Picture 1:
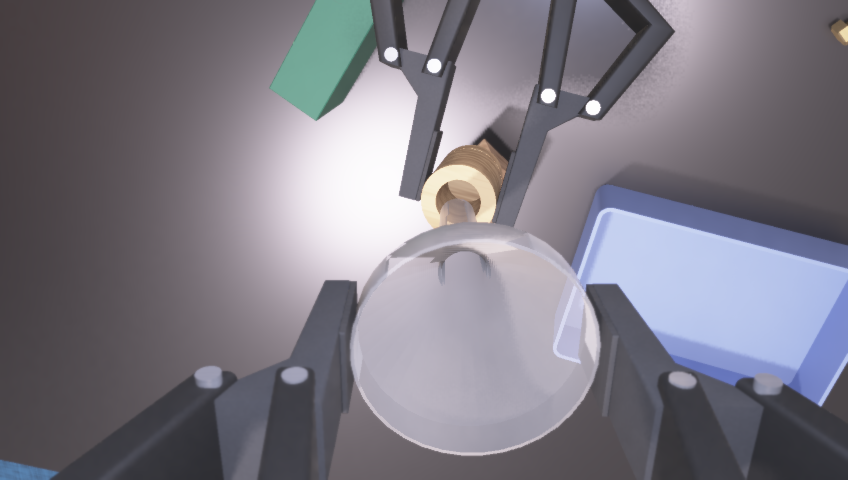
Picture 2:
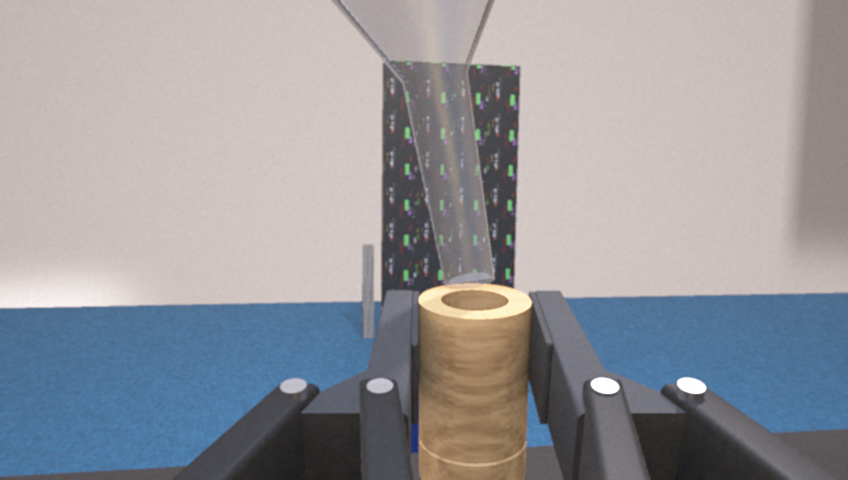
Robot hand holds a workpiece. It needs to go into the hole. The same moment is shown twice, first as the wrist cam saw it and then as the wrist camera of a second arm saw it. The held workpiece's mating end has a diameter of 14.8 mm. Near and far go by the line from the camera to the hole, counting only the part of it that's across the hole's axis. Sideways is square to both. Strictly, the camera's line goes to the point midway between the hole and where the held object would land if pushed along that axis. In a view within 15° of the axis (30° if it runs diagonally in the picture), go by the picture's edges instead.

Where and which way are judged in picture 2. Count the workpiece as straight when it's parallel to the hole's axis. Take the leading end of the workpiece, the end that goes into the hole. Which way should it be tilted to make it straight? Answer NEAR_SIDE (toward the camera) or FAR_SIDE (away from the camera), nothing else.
FAR_SIDE
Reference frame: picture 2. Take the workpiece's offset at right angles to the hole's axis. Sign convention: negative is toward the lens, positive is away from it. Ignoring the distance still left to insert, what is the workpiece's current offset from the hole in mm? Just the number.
3.5
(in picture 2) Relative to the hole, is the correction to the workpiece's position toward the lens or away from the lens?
Toward the lens
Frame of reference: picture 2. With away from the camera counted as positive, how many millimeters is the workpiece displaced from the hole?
3.5 mm
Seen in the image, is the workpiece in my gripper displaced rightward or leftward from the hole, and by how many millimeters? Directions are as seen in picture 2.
Leftward, 1.3 mm
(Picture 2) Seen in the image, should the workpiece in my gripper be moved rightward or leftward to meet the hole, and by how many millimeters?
Rightward, 1.3 mm
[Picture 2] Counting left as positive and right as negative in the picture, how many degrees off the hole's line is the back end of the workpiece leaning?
10°
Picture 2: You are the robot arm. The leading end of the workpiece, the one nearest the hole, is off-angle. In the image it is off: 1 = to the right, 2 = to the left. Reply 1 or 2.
1
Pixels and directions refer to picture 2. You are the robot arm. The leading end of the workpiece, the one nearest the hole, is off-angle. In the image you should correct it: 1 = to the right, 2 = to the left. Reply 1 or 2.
2
